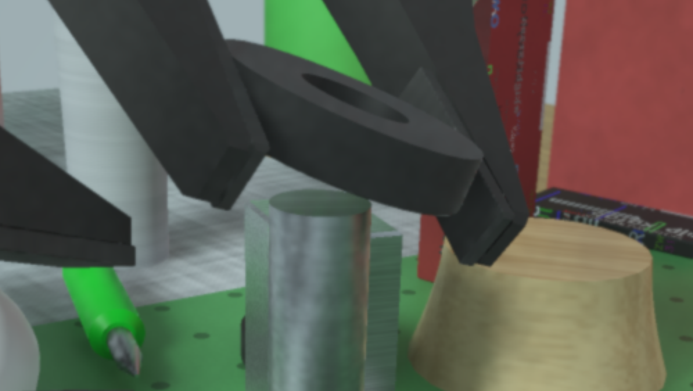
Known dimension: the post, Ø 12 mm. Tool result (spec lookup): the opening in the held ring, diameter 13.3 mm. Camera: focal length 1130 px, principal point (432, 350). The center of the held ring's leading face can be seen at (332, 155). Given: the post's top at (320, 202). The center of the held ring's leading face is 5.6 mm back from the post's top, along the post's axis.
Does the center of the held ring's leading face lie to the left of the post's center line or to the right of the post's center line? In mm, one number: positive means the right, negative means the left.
1.2
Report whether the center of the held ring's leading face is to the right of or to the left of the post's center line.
Right
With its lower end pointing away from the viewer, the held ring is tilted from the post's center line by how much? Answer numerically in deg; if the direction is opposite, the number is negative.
-1.4
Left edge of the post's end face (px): (268, 200)
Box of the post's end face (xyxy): [268, 189, 371, 217]
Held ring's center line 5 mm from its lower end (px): (349, 114)
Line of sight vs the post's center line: 74.5 degrees
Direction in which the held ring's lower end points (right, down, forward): [-0.40, 0.86, 0.31]
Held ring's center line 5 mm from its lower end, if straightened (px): (333, 111)
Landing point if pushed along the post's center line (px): (331, 202)
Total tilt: 20.4 degrees
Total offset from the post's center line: 1.3 mm
